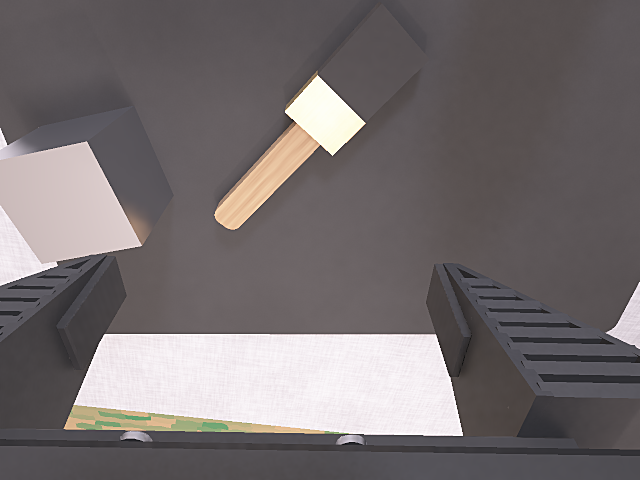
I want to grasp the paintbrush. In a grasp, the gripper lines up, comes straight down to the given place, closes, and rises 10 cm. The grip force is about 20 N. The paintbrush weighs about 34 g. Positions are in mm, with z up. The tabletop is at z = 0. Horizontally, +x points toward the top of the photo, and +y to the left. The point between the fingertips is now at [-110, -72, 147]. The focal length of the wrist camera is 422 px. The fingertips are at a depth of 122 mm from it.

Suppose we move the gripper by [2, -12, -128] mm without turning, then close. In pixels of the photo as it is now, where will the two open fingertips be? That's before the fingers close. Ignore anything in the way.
[235, 125] and [399, 130]

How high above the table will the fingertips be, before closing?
18 mm

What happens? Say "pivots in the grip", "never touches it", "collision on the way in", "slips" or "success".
never touches it
